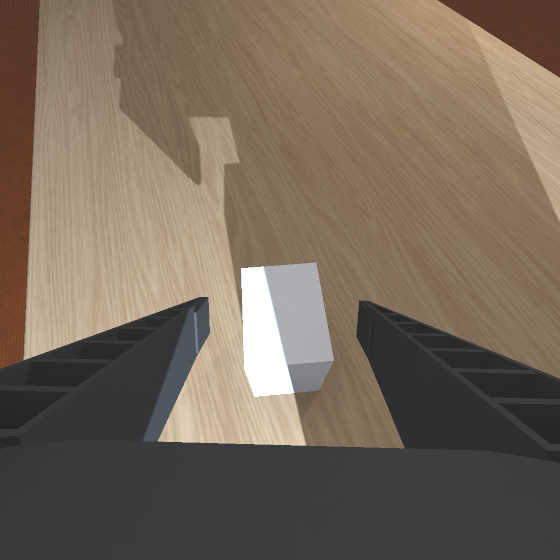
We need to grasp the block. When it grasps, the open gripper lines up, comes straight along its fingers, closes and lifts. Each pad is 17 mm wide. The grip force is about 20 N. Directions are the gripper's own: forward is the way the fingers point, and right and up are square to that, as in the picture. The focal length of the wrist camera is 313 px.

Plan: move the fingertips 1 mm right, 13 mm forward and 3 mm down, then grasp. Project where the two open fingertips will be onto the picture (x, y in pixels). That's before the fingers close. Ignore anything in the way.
(217, 312) and (352, 315)

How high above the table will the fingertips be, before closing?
66 mm

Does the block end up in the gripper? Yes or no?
Yes

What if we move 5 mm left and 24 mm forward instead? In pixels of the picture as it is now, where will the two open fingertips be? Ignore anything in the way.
(210, 298) and (336, 301)

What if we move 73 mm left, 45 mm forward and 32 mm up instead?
(98, 231) and (214, 233)

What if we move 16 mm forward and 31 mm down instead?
(219, 360) and (345, 363)

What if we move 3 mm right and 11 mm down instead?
(217, 338) and (362, 342)

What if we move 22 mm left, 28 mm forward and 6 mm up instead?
(180, 285) and (304, 288)

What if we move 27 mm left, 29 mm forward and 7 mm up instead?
(171, 283) and (295, 285)

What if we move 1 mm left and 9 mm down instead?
(207, 334) and (353, 337)

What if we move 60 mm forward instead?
(231, 281) and (336, 283)
